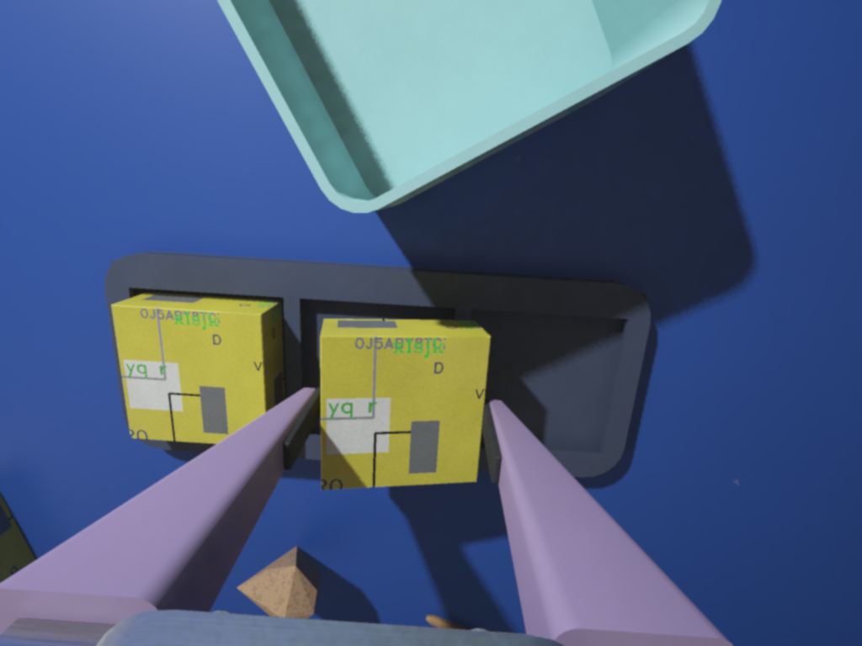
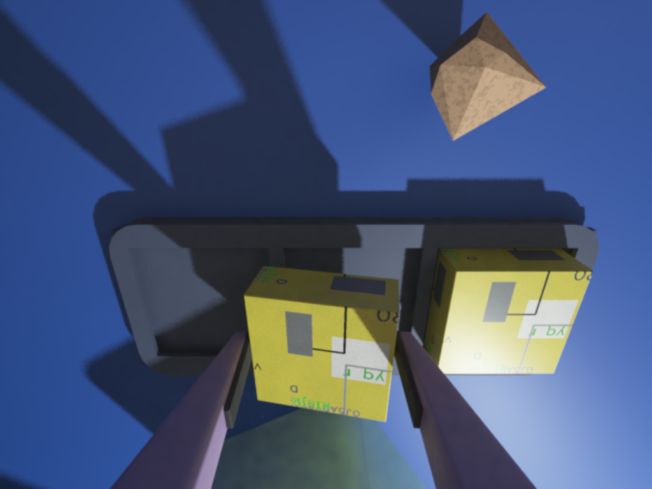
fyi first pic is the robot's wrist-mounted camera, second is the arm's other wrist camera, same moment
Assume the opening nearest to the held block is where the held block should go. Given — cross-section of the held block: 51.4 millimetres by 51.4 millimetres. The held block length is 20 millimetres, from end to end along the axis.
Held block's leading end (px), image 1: (398, 389)
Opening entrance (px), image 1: (375, 375)
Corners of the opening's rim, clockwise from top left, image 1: (299, 298), (455, 308), (444, 446), (302, 436)
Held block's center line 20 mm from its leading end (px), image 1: (404, 414)
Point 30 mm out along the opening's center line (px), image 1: (362, 412)
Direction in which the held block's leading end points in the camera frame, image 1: [-0.17, -0.26, 0.95]
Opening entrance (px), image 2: (350, 306)
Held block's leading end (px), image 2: (328, 325)
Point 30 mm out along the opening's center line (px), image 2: (356, 355)
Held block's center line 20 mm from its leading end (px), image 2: (318, 362)
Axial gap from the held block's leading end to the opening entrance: 12.5 mm
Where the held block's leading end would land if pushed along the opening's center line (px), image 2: (328, 307)
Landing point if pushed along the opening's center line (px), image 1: (401, 375)
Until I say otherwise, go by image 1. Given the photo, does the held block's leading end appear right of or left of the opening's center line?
Right
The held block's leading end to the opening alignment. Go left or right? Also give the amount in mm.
Left, 9.4 mm
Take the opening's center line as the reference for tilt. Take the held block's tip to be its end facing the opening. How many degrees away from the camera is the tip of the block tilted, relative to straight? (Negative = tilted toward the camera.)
4.1°
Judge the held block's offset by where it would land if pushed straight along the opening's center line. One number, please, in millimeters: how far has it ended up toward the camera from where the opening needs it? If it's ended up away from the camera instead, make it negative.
+2.9 mm
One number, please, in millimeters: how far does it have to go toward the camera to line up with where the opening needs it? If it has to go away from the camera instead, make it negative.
-2.9 mm
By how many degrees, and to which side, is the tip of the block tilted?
10.5° to the left
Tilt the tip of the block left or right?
Right
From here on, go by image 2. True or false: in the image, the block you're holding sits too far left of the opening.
True
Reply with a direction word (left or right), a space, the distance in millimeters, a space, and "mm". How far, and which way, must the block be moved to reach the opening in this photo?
right 9.9 mm
